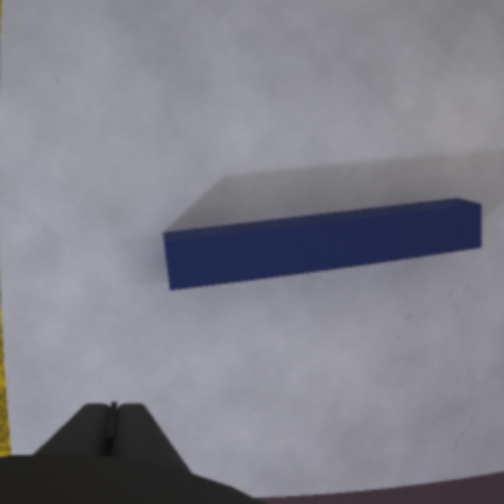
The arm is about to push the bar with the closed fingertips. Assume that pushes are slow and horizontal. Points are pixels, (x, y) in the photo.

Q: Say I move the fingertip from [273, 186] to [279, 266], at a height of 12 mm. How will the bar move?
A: It slides, and turns counterclockwise by about 20° (seen from above).
